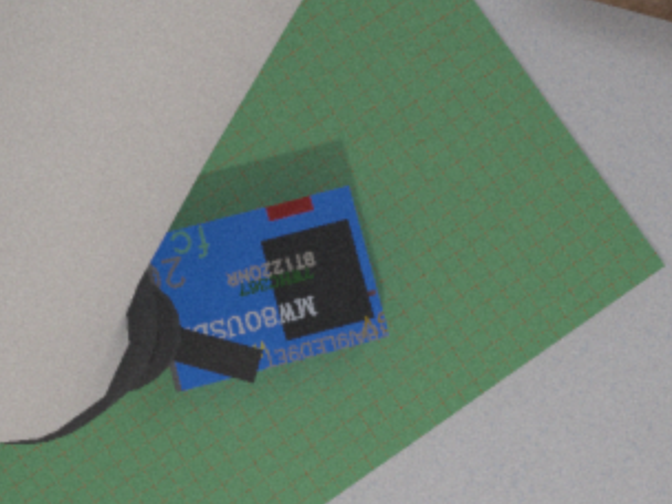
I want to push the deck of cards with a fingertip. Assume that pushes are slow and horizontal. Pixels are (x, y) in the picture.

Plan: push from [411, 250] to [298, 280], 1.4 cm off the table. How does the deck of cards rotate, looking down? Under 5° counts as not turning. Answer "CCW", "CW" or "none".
none
